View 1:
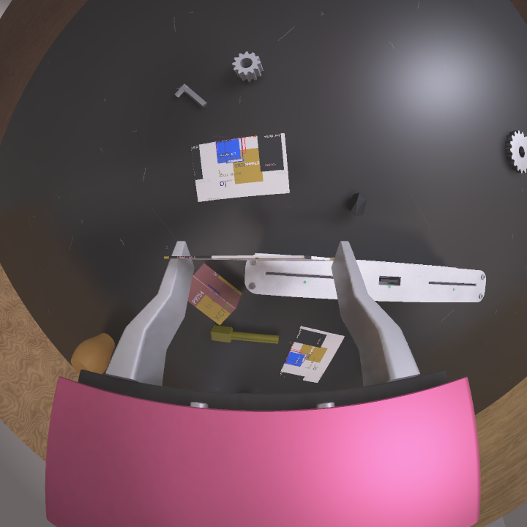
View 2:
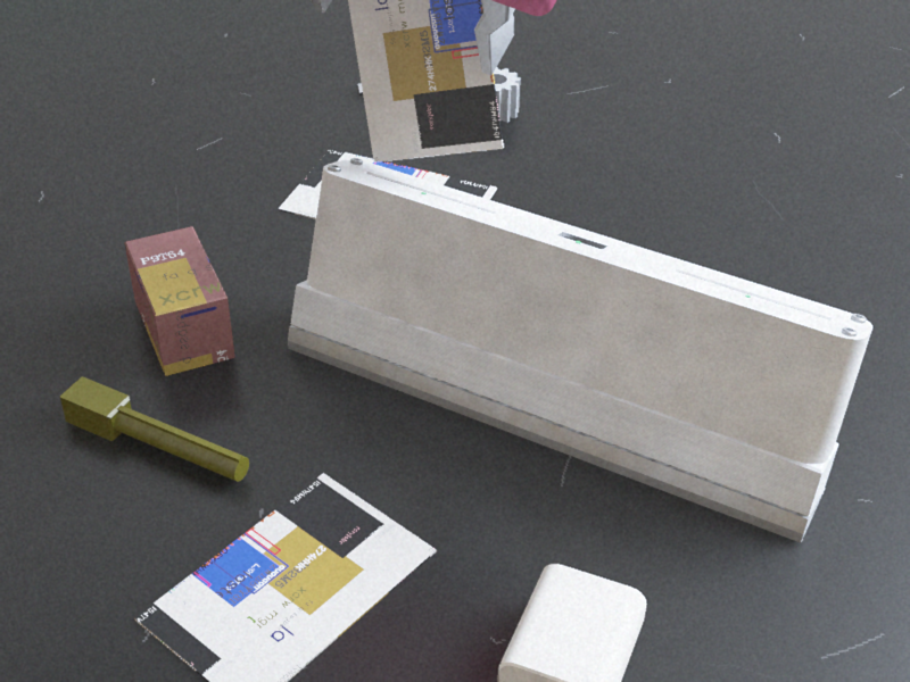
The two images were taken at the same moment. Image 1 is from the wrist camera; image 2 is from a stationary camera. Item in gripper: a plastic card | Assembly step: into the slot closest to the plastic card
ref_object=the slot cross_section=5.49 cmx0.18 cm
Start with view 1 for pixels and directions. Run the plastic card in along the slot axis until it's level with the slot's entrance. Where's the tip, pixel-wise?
x=300, y=259
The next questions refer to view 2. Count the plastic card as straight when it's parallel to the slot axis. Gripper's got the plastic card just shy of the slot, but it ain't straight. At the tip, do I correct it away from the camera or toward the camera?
Away
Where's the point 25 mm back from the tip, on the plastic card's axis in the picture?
x=427, y=89
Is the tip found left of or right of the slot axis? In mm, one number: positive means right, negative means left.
+1
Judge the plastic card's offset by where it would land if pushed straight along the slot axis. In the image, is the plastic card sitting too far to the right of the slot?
Yes
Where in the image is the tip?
x=437, y=155
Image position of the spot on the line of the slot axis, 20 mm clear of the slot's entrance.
x=437, y=140
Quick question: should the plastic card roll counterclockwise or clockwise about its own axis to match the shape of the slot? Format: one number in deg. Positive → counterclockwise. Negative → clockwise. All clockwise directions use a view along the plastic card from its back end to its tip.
-3
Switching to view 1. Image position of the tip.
x=301, y=260
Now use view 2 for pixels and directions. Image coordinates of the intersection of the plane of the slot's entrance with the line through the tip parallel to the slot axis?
x=432, y=184
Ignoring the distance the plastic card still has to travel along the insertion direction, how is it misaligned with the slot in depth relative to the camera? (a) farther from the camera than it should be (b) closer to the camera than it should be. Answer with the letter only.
a
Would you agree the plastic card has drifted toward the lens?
No
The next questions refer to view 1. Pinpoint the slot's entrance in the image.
x=305, y=275
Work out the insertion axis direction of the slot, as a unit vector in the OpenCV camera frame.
[0.10, -0.03, 0.99]
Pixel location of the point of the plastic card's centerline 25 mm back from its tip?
x=287, y=259
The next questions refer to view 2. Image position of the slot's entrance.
x=428, y=192
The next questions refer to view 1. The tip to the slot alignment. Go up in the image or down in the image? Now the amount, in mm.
11 mm down
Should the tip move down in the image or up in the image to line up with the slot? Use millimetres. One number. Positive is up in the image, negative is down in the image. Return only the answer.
-11
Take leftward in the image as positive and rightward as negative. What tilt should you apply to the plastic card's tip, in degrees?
21°
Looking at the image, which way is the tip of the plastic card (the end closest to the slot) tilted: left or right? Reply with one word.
right
